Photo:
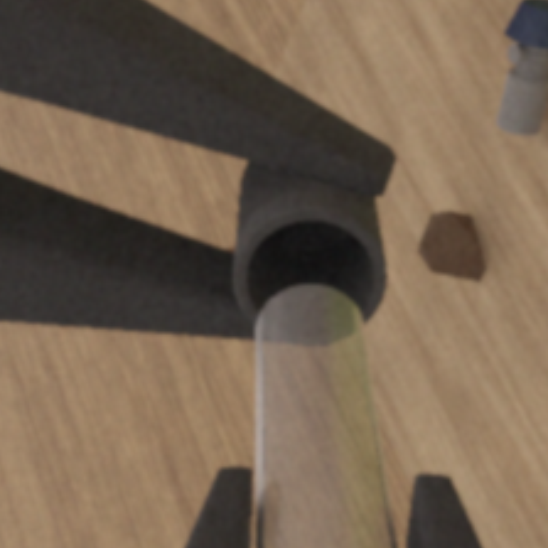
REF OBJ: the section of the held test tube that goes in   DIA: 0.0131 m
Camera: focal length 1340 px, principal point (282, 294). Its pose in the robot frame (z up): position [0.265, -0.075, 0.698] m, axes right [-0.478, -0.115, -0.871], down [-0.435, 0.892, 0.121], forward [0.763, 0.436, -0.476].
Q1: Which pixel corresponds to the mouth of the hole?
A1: (310, 279)
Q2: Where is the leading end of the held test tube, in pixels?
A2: (309, 329)
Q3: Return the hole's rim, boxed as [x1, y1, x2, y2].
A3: [246, 220, 374, 336]
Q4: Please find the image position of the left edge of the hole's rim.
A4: (246, 282)
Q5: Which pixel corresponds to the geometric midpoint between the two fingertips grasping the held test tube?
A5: (331, 506)
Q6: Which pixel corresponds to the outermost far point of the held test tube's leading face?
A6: (311, 371)
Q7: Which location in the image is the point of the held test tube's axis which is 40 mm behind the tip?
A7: (325, 527)
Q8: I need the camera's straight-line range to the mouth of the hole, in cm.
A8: 17.0 cm
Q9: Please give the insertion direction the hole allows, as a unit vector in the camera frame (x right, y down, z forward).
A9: [0.00, -0.44, 0.90]
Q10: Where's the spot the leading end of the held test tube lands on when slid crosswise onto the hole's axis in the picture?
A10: (311, 312)
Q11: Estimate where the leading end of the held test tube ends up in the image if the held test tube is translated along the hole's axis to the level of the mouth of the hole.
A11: (308, 296)
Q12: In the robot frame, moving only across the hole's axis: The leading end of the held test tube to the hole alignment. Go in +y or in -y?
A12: -y
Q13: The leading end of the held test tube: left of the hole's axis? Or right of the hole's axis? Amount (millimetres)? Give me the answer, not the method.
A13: left, 0.4 mm
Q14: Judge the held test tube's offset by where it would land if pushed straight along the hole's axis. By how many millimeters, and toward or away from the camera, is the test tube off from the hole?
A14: 2.3 mm away from the camera.
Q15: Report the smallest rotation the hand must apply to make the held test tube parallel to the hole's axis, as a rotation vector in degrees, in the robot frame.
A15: [0, 1, 0]
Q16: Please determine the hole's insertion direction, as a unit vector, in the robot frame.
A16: [0.88, 0.00, -0.48]
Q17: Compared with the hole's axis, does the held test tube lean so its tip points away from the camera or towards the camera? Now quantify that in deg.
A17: towards, 0.4°
